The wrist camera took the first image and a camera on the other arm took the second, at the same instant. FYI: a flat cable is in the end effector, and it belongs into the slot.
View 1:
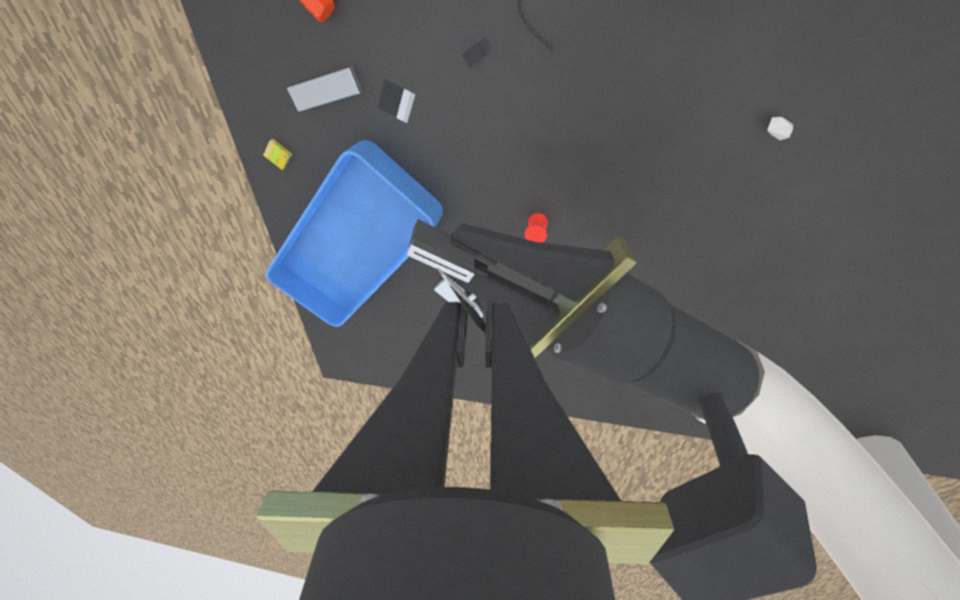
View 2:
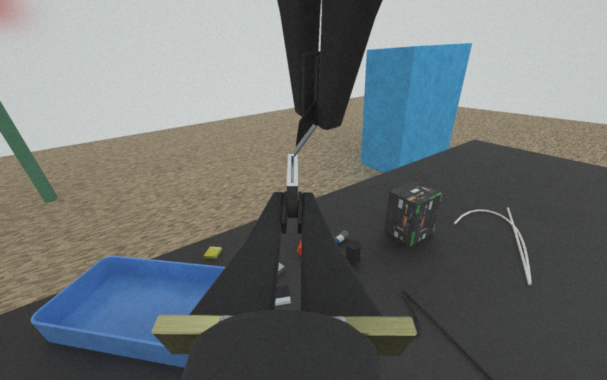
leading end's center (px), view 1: (452, 281)
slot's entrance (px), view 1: (441, 265)
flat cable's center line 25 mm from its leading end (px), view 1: (484, 328)
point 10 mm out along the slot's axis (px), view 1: (439, 279)
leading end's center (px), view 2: (308, 137)
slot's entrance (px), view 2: (292, 167)
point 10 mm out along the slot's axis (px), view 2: (292, 152)
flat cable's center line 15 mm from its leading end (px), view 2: (312, 119)
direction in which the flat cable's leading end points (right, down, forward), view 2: [-0.10, 0.33, 0.94]
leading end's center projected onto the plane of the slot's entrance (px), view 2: (307, 170)
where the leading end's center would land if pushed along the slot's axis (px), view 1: (454, 254)

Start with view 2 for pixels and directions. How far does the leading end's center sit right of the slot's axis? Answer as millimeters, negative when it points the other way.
8

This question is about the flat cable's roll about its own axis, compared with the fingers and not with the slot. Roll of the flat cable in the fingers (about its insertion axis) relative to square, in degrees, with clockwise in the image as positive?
-23°

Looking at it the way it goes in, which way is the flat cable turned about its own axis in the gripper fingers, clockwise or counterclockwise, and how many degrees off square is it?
23° counterclockwise

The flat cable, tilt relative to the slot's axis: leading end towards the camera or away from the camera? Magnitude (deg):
away, 32 degrees

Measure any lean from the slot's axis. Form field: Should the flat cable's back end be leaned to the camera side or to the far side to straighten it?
The back end should be leaned 32° to the far side.

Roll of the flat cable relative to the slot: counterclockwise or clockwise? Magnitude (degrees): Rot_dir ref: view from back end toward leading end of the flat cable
clockwise, 32 degrees

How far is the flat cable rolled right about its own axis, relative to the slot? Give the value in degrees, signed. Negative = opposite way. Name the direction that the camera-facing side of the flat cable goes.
-32

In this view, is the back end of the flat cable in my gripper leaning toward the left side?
No

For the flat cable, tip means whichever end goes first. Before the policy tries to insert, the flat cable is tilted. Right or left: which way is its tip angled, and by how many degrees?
Left, 5 degrees

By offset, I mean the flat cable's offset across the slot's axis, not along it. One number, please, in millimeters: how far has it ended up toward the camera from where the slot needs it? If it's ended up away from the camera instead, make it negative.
+2 mm

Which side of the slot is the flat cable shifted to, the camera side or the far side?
The camera side, 2 mm.

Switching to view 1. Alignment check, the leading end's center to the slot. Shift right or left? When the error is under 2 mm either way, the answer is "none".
left

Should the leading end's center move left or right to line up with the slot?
left
